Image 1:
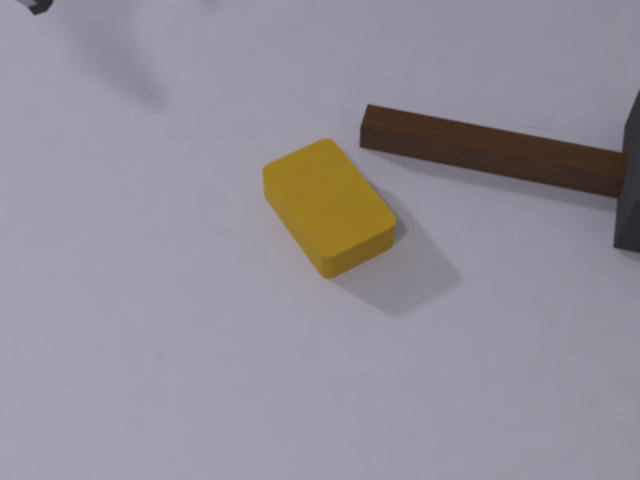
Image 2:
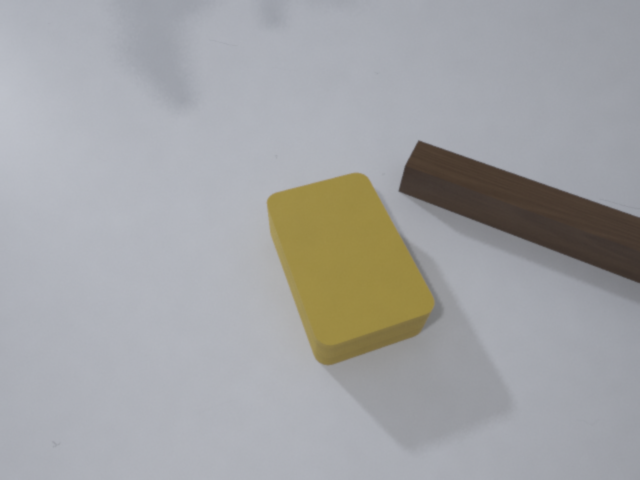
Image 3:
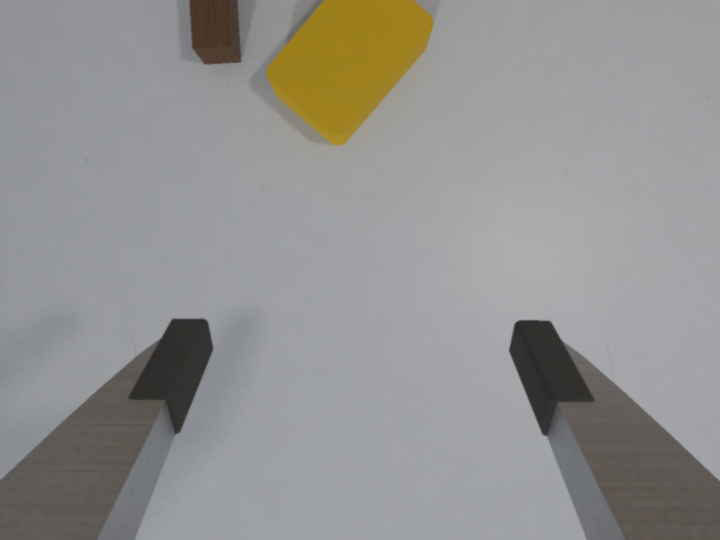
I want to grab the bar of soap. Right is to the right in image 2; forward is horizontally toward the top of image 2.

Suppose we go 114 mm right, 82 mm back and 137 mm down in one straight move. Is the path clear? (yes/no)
yes
